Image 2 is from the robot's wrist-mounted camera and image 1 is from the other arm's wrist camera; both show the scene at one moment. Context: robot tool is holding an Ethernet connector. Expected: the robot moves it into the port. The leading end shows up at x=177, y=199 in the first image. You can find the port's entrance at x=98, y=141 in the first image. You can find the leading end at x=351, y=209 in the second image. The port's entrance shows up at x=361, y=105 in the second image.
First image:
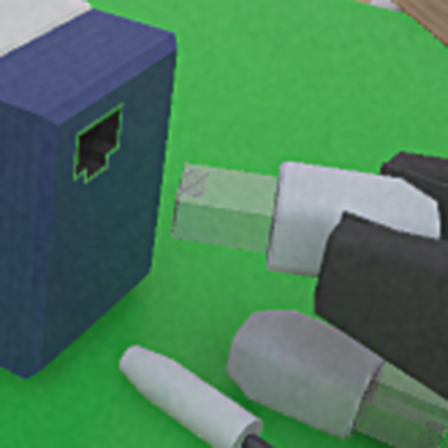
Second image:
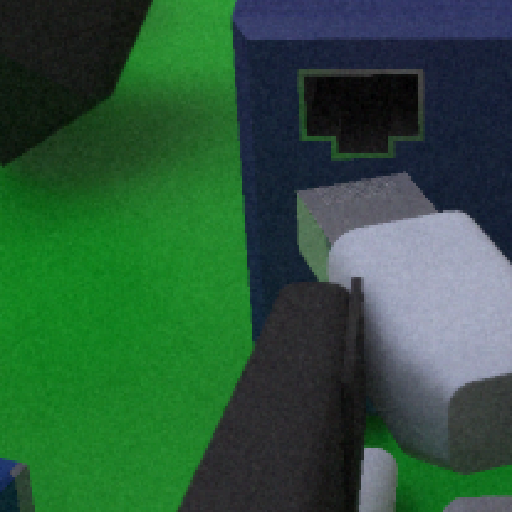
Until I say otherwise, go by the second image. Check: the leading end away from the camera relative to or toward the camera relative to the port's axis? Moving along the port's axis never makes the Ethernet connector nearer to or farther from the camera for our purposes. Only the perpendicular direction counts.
away
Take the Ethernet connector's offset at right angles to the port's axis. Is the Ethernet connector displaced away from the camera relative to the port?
Yes
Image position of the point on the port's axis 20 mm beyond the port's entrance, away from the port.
x=351, y=191
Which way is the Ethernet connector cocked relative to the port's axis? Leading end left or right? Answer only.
left
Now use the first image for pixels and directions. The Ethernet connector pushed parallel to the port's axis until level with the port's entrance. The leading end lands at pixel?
x=95, y=167
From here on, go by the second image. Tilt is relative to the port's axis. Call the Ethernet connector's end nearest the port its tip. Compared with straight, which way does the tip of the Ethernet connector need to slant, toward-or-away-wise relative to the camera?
Toward the camera
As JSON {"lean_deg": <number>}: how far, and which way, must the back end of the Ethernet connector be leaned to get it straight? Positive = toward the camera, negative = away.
{"lean_deg": -3.4}
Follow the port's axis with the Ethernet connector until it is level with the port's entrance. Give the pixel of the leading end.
x=359, y=144
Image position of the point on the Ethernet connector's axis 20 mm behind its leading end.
x=420, y=304
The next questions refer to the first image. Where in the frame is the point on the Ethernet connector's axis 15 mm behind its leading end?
x=274, y=214
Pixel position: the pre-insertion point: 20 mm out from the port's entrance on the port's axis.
x=210, y=183
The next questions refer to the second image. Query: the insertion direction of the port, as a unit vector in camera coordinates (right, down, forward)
[0.00, -0.45, 0.89]
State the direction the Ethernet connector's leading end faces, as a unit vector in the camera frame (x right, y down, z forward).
[-0.37, -0.41, 0.83]
